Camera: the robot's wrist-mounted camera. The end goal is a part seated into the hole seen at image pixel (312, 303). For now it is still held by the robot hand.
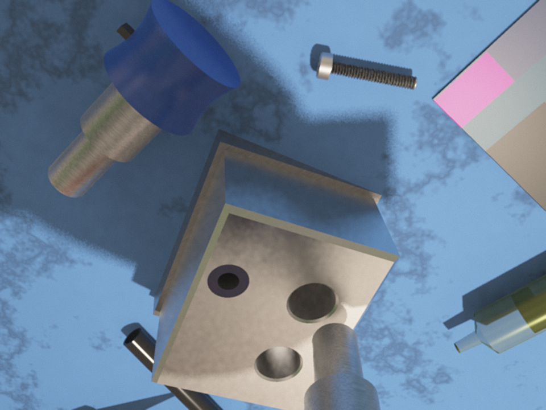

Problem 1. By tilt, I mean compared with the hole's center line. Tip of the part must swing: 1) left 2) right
1

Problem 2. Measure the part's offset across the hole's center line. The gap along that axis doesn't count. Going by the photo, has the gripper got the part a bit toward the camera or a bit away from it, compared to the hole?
A bit away from the camera, 8.0 mm.

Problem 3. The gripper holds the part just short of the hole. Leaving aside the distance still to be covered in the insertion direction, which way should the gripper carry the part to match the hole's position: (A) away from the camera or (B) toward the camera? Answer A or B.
B

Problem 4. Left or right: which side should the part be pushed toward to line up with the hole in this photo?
left

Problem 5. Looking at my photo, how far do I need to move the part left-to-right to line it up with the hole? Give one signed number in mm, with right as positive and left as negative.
-3.9 mm
